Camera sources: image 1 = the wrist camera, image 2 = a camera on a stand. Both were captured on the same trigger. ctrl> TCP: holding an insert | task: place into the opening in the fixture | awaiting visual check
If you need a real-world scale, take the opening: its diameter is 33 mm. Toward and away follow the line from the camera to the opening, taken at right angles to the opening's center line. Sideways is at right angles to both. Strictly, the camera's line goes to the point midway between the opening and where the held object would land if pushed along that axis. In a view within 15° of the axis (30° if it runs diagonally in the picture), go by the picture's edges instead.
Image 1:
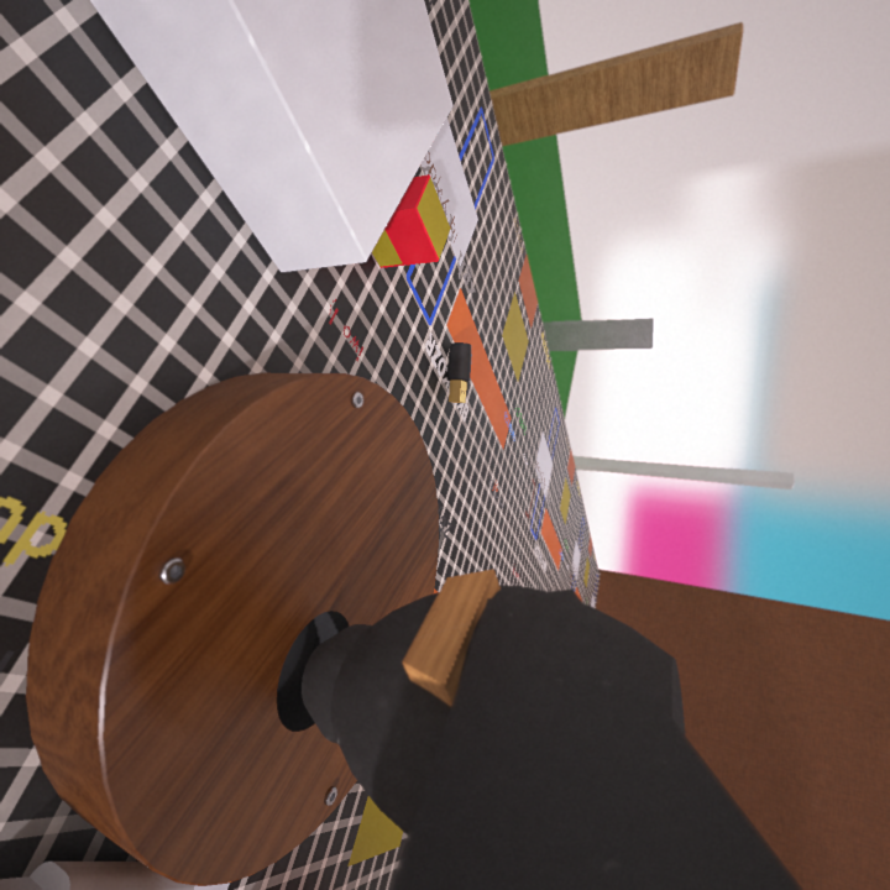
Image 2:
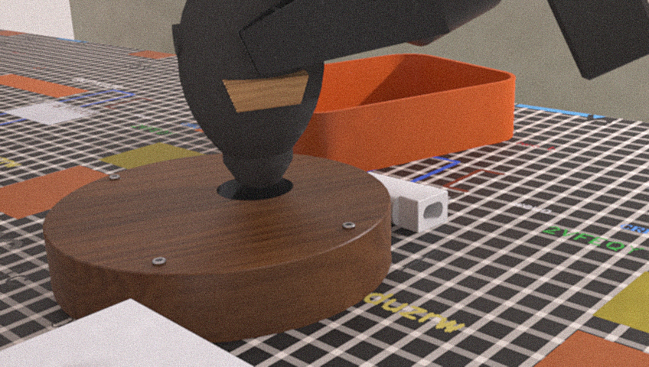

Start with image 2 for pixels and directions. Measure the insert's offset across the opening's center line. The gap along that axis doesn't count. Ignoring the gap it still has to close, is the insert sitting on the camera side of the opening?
Yes

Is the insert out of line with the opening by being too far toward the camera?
Yes

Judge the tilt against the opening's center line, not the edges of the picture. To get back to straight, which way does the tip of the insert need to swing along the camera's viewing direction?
Toward the camera

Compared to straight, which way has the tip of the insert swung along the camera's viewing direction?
Away from the camera

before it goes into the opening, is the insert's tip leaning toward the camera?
no

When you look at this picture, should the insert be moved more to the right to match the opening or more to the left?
left

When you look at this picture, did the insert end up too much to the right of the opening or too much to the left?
right
